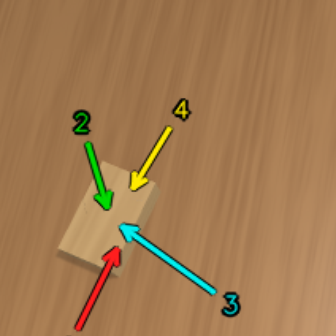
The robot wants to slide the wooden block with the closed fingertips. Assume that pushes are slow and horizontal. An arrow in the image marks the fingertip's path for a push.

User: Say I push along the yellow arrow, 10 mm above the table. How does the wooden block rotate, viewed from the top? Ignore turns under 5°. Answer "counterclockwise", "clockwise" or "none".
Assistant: none
